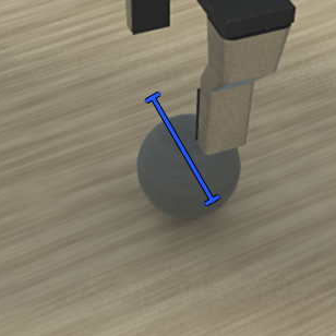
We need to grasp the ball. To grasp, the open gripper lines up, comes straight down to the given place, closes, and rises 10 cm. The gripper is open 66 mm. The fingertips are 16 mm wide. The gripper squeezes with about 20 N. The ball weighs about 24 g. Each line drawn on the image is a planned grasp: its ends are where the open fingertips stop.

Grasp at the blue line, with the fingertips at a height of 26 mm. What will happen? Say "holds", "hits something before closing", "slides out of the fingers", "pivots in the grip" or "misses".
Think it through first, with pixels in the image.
Open fingertips: [152, 97] and [212, 200]
Way in: clear.
The fingers overlap it by 16 mm from their tips.
Width at the pads: 40 mm
Once gripped, the pads press on it about 10° from head-on.
Weight: about 24 g
Center of mass: [188, 166], 1 mm horizontally from the middle of where it's gripped
The pads can hold that.
Answer: holds
